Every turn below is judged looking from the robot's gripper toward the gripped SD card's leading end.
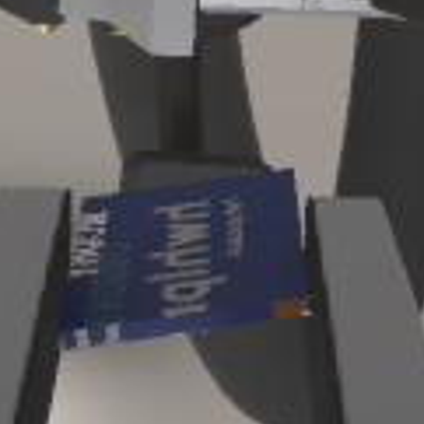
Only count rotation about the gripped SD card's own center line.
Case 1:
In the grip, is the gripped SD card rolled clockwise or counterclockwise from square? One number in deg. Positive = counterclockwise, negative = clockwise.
10
